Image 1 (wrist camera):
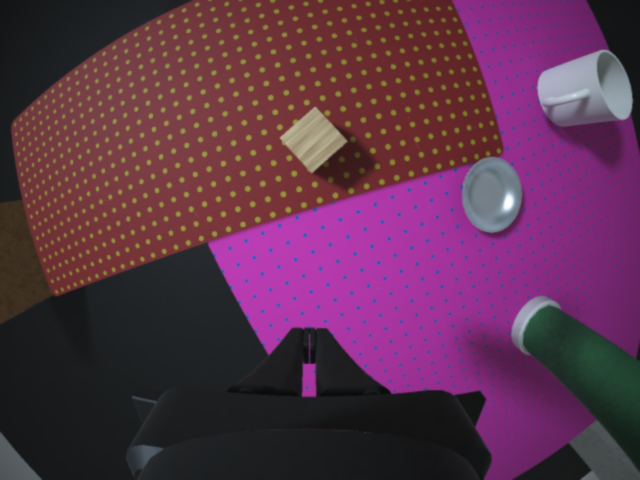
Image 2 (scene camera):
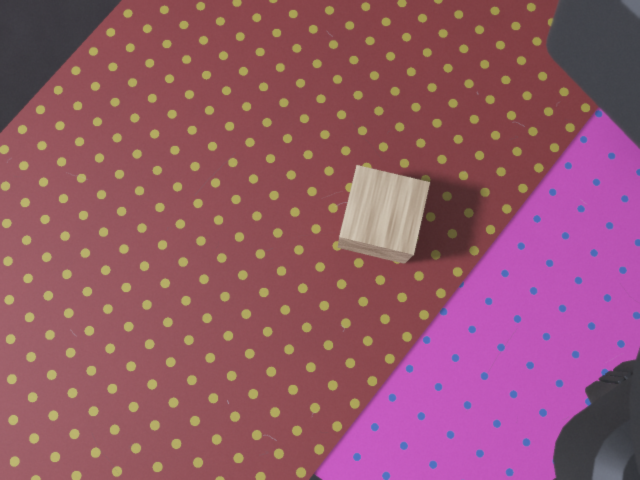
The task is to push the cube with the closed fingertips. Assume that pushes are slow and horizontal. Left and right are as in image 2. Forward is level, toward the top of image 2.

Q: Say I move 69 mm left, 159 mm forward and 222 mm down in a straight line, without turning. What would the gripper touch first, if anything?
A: The cube
